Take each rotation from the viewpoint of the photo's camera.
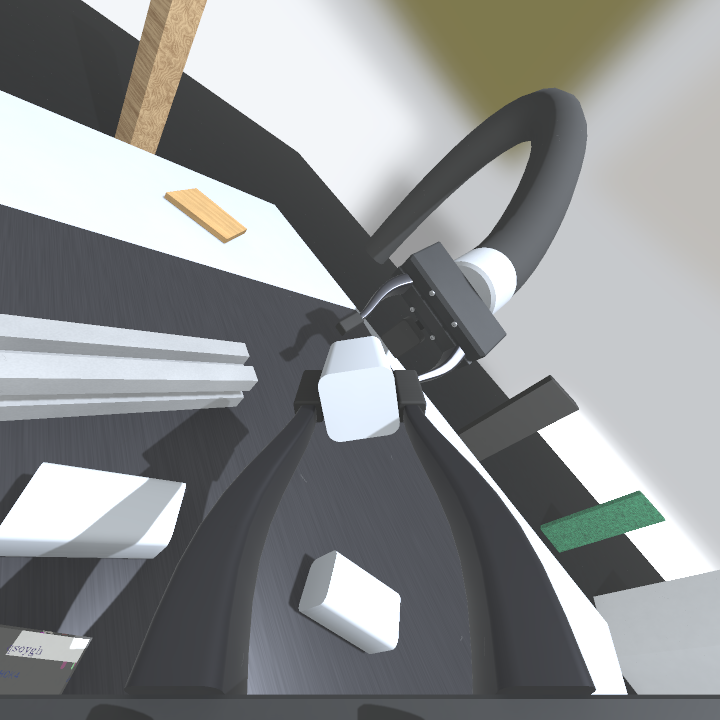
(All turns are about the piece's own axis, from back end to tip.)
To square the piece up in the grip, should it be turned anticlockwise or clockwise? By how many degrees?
9 degrees clockwise
